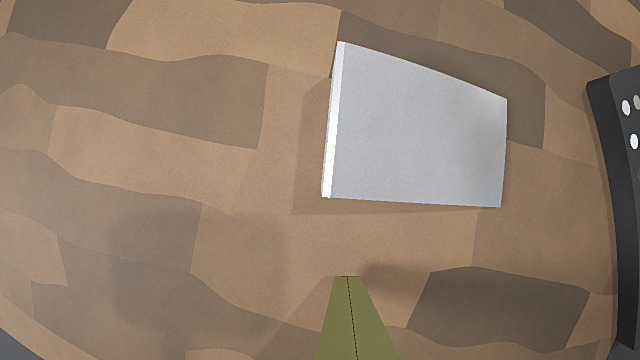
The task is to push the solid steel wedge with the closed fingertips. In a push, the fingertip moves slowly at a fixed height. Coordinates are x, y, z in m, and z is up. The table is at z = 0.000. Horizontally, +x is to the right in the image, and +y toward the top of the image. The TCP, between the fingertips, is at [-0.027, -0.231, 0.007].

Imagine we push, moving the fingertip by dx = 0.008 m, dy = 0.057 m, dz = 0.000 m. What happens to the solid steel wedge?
It slides, and turns clockwise by about 25° (seen from above).

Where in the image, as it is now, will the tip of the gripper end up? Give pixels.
[370, 118]

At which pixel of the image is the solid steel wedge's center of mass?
[404, 134]
